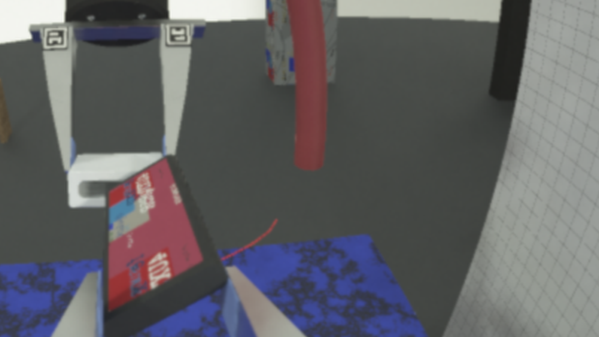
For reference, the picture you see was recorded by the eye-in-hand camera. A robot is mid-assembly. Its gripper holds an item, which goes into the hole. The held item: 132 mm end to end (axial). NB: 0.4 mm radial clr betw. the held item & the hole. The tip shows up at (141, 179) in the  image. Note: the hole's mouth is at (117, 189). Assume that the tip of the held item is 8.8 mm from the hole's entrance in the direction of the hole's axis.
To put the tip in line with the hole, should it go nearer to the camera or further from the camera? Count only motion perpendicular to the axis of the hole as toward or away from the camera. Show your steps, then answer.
Tip at (141, 179), hole at (117, 189)
Gap along the axis ≈ 8.8 mm
Pushed straight in, it lands at (141, 175)
Its miss has a component of 14.8 px nearer to the camera
Scale that way ≈ 1.66 px/mm
Offset = 14.8 / 1.66 = 8.9 mm
Final answer: further

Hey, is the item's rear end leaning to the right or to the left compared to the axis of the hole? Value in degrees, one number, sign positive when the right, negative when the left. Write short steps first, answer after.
Tip at (141, 179)
50 mm back along its center line: (147, 212)
If it were straight, that would be at (142, 206)
The difference has a component of 4.8 px to the right
At about 2.13 px/mm, that's 4.8 / 2.13 = 2.3 mm
Its rear end leans asin(2.3 / 50) = 3° that way, so its tip points to the left
Final answer: +3

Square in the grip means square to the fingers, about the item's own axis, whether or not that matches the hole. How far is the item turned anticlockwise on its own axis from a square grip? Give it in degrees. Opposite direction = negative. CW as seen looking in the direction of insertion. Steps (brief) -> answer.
Across its tip, its midline runs from (107, 199) to (176, 158)
Square in the fingers, that would run from (101, 180) to (181, 177)
So it's rolled about 30° anticlockwise
Final answer: +30

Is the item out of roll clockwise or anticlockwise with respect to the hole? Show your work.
Across its tip, its midline runs from (107, 199) to (176, 158)
Matched to the hole, that would run from (101, 180) to (181, 177)
So it's rolled about 30° anticlockwise
Final answer: anticlockwise

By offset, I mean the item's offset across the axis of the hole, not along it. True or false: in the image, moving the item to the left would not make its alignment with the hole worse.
True

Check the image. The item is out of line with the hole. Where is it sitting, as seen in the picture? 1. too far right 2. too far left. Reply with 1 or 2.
1

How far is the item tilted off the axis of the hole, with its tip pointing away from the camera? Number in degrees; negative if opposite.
-3

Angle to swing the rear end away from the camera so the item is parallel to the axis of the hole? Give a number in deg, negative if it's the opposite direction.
-3
